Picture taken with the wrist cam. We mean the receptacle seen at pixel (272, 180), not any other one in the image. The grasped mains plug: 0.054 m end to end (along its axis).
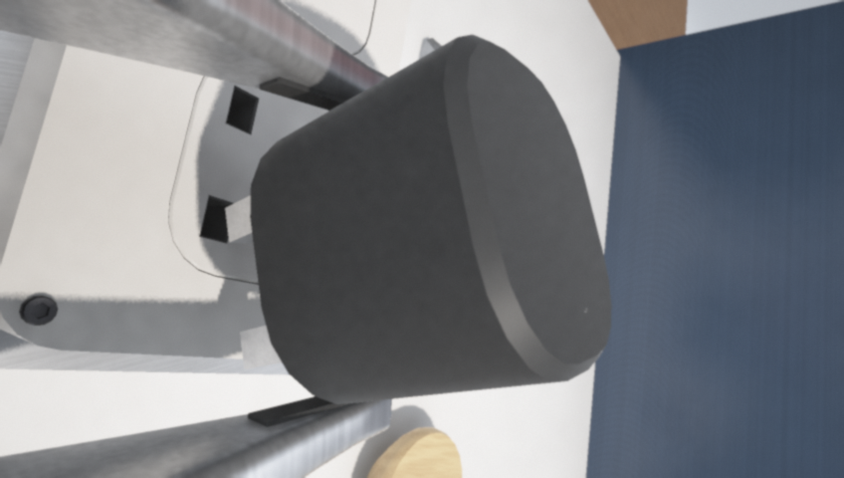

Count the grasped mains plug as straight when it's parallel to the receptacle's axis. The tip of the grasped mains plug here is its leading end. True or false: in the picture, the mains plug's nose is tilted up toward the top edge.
False
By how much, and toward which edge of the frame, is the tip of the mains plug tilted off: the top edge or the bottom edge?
15° toward the bottom edge
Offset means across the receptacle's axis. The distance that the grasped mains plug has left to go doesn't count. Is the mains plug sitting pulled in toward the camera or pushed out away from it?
Pulled in toward the camera, 2.9 mm.
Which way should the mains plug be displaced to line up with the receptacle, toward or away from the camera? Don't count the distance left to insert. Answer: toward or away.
away
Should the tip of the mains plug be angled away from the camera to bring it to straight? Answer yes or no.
yes
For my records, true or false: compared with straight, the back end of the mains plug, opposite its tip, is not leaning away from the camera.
False
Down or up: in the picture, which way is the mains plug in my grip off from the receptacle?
down
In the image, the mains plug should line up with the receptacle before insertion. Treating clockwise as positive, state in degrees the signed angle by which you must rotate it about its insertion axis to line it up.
+11°
